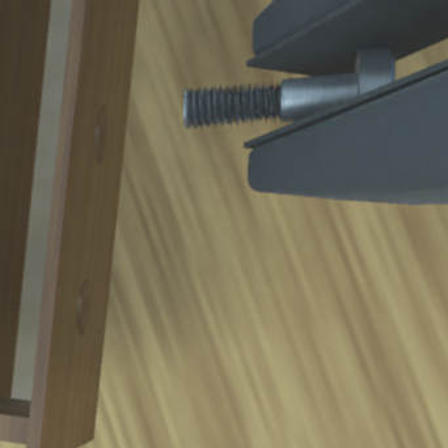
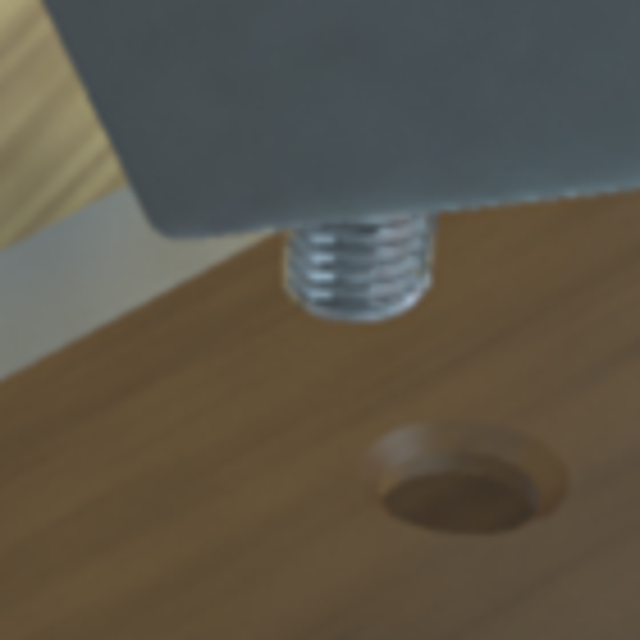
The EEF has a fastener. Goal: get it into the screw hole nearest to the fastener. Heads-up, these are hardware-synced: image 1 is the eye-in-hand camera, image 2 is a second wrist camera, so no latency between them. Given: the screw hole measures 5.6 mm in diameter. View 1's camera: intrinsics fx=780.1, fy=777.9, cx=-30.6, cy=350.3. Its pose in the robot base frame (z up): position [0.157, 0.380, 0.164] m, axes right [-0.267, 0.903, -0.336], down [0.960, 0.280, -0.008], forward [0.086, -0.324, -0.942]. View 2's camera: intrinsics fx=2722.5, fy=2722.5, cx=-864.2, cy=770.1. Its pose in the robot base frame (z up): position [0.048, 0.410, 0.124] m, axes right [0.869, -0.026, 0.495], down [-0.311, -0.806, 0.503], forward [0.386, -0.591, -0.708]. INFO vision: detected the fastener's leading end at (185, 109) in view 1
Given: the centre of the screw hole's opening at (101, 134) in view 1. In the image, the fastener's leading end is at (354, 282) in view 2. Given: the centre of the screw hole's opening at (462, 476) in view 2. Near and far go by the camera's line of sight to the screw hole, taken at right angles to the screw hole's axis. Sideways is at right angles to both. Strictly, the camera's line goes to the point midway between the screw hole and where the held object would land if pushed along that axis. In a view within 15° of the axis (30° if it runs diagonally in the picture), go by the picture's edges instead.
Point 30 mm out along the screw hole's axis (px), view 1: (376, 136)
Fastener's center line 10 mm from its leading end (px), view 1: (274, 101)
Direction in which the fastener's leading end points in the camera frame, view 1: [-0.93, -0.03, 0.37]
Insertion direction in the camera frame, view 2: [0.18, 0.74, 0.65]
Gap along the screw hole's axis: 9.3 mm
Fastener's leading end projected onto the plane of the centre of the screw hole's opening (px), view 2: (328, 486)
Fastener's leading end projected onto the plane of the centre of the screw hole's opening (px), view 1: (108, 109)

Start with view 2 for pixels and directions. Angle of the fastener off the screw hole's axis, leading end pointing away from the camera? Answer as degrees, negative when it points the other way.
5
